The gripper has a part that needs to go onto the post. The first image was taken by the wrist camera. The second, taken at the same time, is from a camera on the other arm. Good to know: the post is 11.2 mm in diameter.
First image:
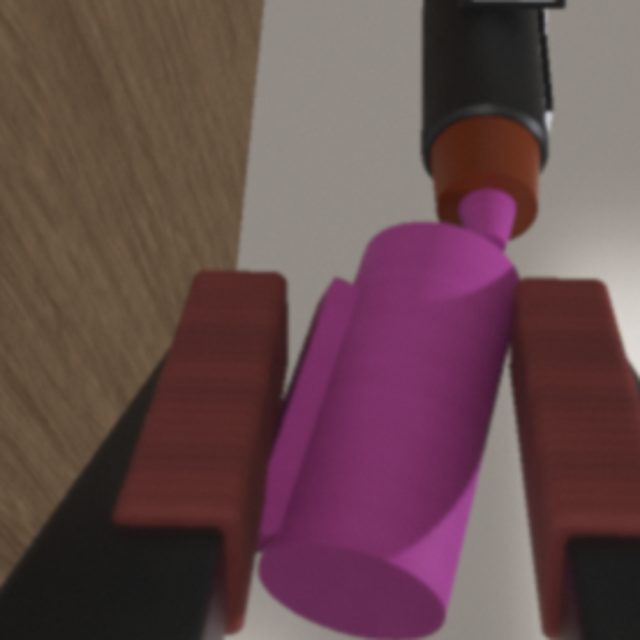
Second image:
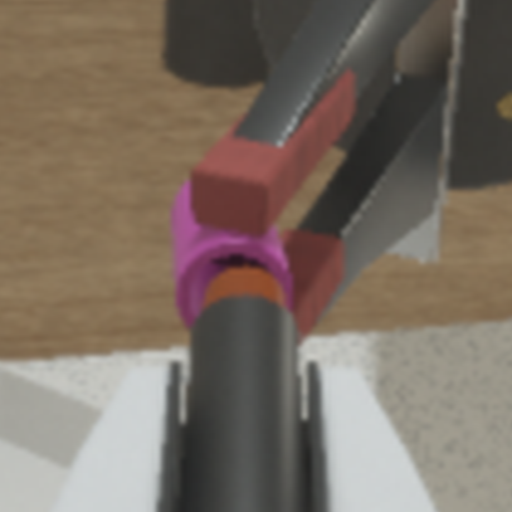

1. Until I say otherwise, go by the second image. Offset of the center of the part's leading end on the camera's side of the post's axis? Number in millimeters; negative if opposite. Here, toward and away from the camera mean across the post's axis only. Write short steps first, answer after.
The second image: leading end at [234, 296], post at [244, 278]
The first image: leading end at [442, 274], post at [488, 246]
Let g be the gap along the axis, d the offset away from the second image's camera, and s the offset to the right in the second image
s ≈ -1.3 mm
In the second image it looks -2.3 mm out along the axis: 0.55 g - 0.84 d - 0.01 s = -2.3
In the first image it looks 2.4 mm out along the axis: 0.72 g - 0.06 d - 0.69 s = 2.4
Solving: g = 2.5 mm, d = 4.4 mm
Answer: -4.4
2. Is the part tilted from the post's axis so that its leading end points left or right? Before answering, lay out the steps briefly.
Leading end at [234, 296]
20 mm back along its center line: [226, 246]
If it were straight, that would be at [235, 218]
The difference has a component of 9.5 px left
At about 6.92 px/mm, that's 9.5 / 6.92 = 1.4 mm
Its rear end leans asin(1.4 / 20) = 4° that way, so its leading end points right
Answer: Right
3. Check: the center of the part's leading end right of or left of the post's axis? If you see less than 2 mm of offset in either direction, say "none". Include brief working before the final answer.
Leading end at [234, 296], post at [244, 278]
Gap along the axis ≈ 2.5 mm
Pushed straight on, it lands at [234, 307]
Its miss has a component of 10.1 px left
Scale that way ≈ 7.77 px/mm
Offset = 10.1 / 7.77 = 1.3 mm
Answer: none
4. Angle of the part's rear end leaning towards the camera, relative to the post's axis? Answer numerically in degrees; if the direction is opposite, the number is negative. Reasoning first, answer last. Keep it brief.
Leading end at [234, 296]
20 mm back along its center line: [226, 246]
If it were straight, that would be at [235, 218]
The difference has a component of 26.1 px away from the camera
At about 5.92 px/mm, that's 26.1 / 5.92 = 4.4 mm
Its rear end leans asin(4.4 / 20) = 13° that way, so its leading end points towards the camera
Answer: -13
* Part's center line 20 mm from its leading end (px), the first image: [391, 452]
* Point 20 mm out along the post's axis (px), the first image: [495, 417]
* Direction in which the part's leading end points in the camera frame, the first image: [0.23, -0.73, 0.64]
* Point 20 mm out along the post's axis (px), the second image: [245, 200]
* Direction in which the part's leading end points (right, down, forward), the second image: [0.08, 0.38, -0.92]
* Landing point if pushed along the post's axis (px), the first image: [441, 255]
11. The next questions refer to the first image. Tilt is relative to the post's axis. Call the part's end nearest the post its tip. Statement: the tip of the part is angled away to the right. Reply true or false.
true
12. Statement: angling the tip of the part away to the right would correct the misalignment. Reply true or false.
false
